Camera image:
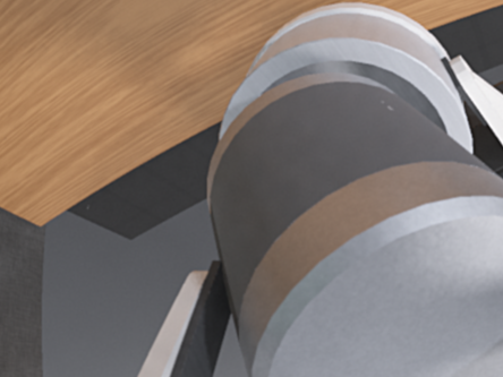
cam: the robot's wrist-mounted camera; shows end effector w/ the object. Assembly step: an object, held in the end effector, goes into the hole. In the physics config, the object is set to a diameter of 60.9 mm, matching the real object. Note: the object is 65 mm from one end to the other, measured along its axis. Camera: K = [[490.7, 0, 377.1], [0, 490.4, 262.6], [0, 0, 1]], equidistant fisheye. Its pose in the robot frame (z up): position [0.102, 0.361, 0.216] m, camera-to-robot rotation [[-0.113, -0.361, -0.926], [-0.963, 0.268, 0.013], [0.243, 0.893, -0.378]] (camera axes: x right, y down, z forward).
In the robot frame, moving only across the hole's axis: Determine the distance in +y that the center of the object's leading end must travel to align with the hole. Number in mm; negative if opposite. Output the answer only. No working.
-4.7

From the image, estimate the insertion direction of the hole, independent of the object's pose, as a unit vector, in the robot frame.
[-0.46, -0.19, -0.87]

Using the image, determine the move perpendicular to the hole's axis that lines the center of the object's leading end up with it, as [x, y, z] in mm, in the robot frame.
[-1.6, -4.7, 1.9]
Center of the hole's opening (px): (343, 163)

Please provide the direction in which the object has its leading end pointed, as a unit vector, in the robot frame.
[-0.41, 0.21, -0.89]
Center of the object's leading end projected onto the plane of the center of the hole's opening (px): (325, 159)
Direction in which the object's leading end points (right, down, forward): [-0.38, -0.59, 0.72]
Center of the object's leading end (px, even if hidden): (320, 180)
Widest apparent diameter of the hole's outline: 214 px
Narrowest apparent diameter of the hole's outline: 184 px
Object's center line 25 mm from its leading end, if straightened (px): (307, 238)

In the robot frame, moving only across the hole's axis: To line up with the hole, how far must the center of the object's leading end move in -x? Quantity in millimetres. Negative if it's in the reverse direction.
1.6

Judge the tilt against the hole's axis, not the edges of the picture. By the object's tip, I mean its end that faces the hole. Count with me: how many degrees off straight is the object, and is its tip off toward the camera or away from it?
7.1 degrees, away from the camera.

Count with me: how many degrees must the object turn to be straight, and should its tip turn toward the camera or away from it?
7.1 degrees, toward the camera.
